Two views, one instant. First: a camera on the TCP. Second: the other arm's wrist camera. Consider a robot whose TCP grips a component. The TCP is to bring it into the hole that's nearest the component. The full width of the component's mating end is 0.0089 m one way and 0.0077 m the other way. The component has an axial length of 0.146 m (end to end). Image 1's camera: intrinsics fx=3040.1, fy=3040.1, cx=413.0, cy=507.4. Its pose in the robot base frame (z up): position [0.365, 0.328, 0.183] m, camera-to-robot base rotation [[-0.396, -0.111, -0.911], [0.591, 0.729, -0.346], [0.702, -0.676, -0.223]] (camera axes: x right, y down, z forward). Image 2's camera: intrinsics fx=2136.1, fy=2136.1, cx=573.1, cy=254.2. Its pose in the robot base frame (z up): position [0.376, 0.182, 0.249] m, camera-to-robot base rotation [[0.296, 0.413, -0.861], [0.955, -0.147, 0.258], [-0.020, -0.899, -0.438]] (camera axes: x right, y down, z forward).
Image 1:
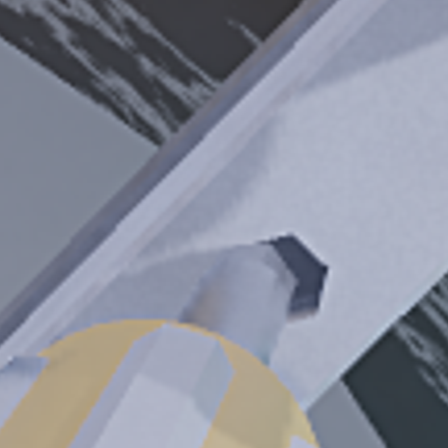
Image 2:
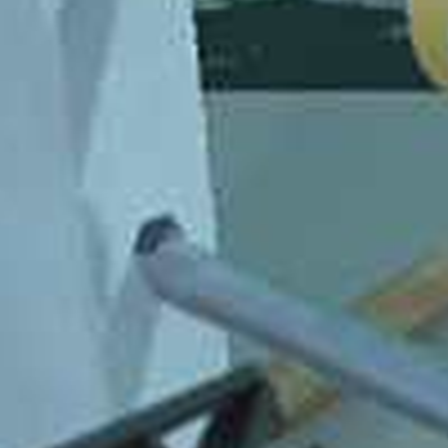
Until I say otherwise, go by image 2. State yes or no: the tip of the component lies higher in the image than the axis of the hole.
no

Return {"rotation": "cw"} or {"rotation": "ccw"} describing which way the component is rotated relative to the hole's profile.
{"rotation": "cw"}

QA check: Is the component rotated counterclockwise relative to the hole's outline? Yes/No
No

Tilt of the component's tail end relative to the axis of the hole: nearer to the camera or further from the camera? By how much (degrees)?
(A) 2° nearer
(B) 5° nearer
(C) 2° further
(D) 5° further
A

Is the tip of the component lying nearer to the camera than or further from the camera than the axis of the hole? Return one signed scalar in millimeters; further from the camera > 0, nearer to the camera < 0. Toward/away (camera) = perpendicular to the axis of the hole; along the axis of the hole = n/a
-1.1

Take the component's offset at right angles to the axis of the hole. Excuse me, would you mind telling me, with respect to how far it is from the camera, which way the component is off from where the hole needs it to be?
Too near the camera
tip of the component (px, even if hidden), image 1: (251, 283)
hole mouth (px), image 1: (280, 281)
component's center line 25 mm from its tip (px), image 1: (223, 340)
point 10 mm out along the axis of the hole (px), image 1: (273, 305)
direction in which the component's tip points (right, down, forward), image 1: [0.05, -0.27, 0.96]
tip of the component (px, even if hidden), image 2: (167, 268)
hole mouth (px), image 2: (158, 245)
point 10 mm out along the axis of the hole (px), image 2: (206, 265)
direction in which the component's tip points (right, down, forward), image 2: [-0.74, -0.28, 0.62]
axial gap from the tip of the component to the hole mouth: 4.5 mm
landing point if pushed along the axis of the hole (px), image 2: (146, 259)
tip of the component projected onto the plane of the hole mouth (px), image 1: (254, 273)
